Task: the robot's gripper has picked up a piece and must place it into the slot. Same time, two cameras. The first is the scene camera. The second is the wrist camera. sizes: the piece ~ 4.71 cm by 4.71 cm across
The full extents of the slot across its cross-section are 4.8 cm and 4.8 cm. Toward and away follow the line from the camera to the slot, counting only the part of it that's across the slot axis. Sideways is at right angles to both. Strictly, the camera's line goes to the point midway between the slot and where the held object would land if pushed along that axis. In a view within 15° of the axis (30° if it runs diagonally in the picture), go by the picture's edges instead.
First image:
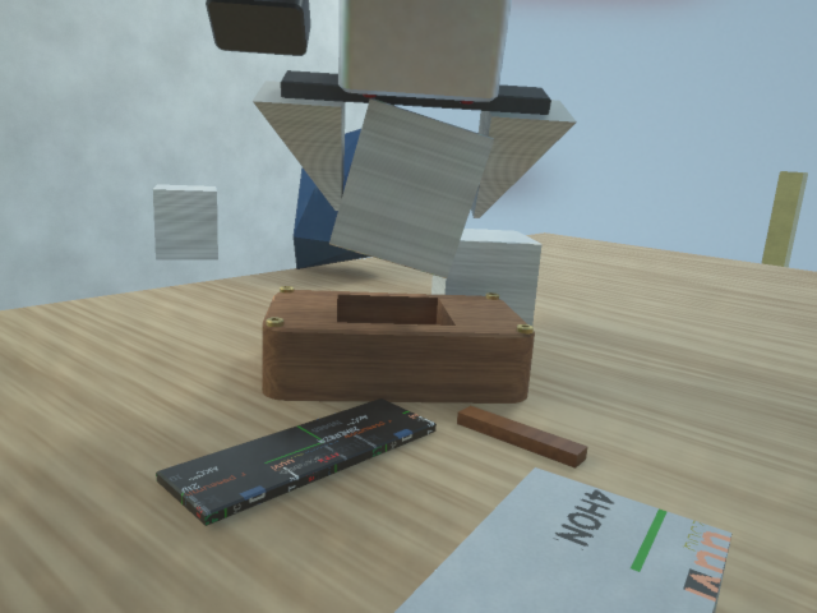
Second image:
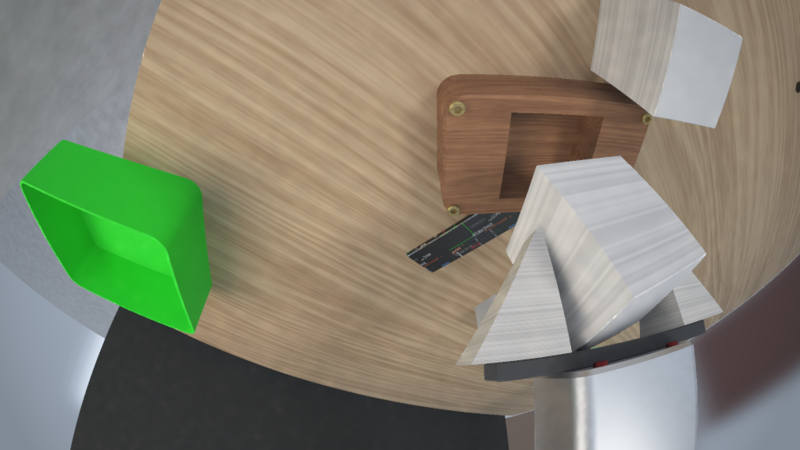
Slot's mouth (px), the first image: (392, 308)
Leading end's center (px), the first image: (388, 249)
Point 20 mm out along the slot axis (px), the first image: (394, 263)
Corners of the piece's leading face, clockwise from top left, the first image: (337, 223), (437, 253), (446, 279), (329, 244)
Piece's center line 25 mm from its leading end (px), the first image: (406, 191)
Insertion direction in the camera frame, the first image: [-0.06, 0.97, 0.25]
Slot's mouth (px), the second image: (551, 159)
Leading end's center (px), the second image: (563, 203)
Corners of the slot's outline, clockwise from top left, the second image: (511, 112), (603, 117), (579, 196), (498, 199)
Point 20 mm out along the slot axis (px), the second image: (567, 184)
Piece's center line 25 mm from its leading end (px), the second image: (596, 248)
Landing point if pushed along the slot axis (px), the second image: (542, 167)
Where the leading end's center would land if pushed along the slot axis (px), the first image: (385, 311)
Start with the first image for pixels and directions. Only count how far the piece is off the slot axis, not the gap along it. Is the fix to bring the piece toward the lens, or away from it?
Away from the lens, 5.2 mm.
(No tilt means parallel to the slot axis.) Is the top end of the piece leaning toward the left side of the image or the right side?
Right side
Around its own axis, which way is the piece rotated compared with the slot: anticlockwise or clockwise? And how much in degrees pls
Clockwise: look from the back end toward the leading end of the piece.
4 degrees clockwise
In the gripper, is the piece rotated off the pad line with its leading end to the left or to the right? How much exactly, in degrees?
14 degrees left
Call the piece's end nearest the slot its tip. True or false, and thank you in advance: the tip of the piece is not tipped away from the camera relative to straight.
False
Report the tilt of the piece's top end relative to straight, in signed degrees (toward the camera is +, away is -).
+3°
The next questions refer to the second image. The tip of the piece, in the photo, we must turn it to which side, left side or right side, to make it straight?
right
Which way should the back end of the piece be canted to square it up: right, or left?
It should be canted left.
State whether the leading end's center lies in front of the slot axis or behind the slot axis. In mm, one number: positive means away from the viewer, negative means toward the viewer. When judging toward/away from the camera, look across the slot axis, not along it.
1.5
